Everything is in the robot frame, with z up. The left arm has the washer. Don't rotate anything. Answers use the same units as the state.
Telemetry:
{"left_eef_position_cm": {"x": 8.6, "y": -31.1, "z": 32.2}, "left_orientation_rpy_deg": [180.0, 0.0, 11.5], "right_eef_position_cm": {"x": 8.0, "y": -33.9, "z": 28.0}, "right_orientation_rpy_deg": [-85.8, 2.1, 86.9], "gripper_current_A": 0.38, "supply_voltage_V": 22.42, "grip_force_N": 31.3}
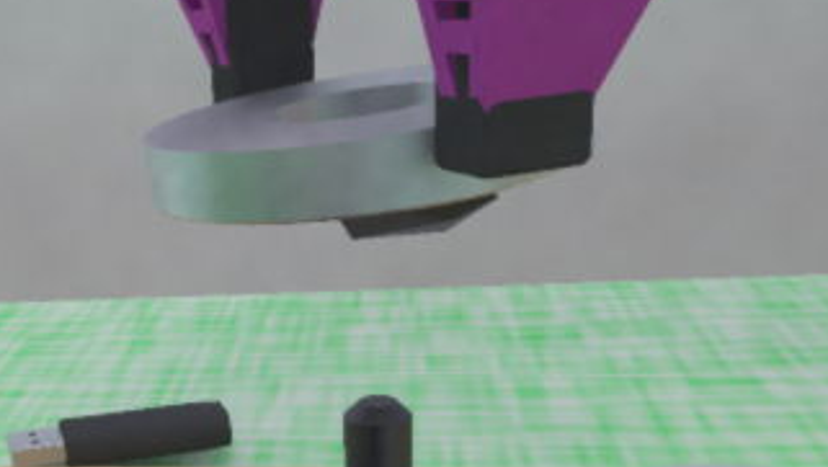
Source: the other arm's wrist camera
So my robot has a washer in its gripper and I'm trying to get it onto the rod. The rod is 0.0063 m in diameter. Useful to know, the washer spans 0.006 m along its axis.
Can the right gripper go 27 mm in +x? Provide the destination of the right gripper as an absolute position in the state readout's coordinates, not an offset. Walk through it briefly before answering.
Now at {"x": 8.0, "y": -33.9, "z": 28.0}
Move by {"x": 2.7, "y": 0.0, "z": 0.0}
x: 8.0 + 2.7 = 10.7
y: -33.9 + 0.0 = -33.9
z: 28.0 + 0.0 = 28.0
Answer: {"x": 10.7, "y": -33.9, "z": 28.0}

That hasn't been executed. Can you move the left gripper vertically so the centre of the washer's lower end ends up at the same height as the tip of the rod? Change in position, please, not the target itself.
{"x": 0.0, "y": 0.0, "z": -2.2}
